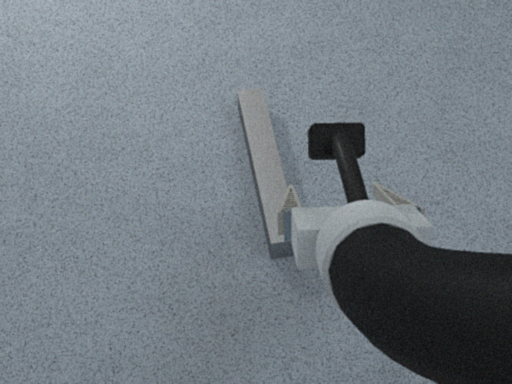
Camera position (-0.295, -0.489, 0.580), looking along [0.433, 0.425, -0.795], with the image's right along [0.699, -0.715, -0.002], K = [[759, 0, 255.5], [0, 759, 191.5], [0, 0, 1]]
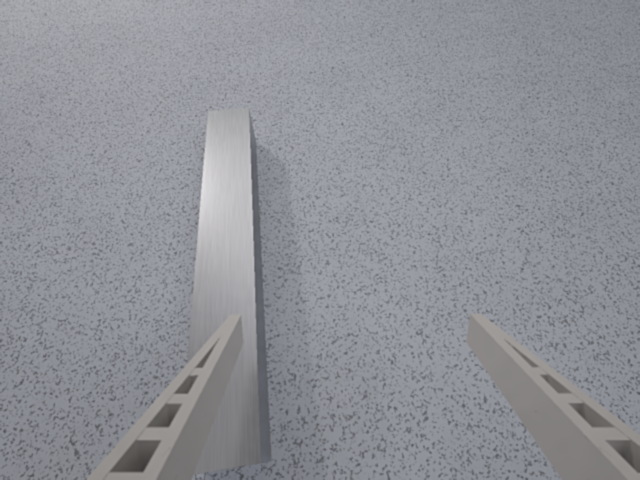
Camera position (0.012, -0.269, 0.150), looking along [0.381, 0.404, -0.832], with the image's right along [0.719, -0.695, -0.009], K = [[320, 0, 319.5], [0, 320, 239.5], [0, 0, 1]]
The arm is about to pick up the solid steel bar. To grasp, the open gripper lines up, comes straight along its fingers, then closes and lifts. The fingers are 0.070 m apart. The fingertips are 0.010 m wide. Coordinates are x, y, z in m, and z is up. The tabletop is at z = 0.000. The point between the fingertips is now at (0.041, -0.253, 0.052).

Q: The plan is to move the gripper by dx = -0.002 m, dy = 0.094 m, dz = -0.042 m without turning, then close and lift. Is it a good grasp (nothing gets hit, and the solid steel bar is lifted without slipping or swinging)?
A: Yes
